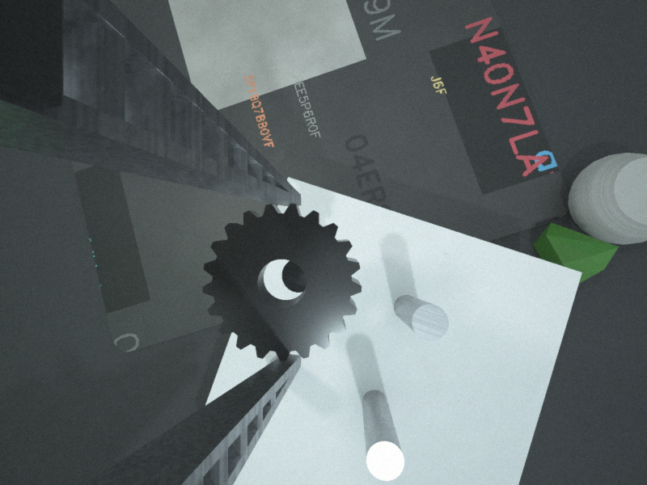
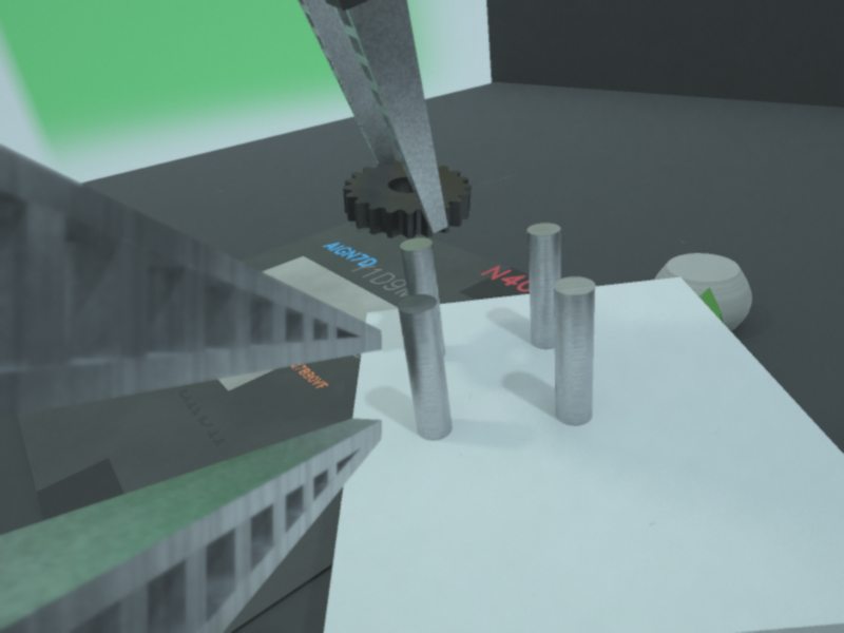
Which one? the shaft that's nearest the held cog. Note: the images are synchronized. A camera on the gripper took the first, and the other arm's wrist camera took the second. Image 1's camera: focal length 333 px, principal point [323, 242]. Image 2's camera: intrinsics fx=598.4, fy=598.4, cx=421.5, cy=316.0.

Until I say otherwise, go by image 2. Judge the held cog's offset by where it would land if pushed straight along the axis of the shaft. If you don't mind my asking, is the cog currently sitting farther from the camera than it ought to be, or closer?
closer
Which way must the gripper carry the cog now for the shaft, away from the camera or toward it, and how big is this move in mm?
Away from the camera, 1.2 mm.
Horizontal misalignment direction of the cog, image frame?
left
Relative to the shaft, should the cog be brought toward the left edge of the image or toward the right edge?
It should be brought toward the right edge.
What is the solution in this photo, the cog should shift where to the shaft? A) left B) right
B
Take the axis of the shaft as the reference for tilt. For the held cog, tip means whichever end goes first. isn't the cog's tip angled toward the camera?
no
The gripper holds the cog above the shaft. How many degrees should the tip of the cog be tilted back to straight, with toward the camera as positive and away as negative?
+7°
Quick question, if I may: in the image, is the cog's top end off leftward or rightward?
It is off 7° rightward.
